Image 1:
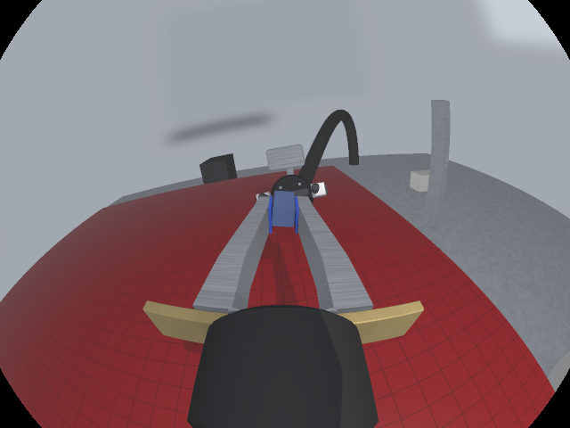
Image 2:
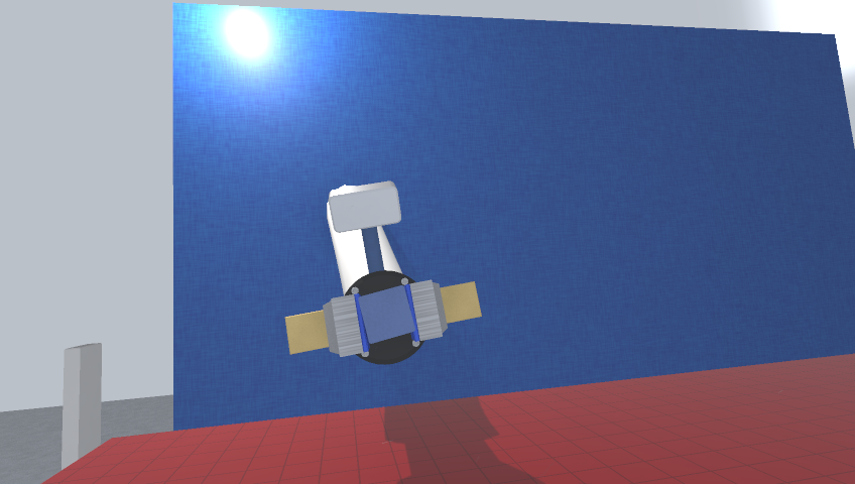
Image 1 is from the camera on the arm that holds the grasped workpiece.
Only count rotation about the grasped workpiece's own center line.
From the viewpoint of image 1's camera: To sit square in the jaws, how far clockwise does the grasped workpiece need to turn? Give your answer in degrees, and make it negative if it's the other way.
-5
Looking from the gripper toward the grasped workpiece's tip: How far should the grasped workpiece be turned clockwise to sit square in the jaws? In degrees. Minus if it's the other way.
-5
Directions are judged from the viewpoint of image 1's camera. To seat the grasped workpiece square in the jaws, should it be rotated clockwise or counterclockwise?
Counterclockwise
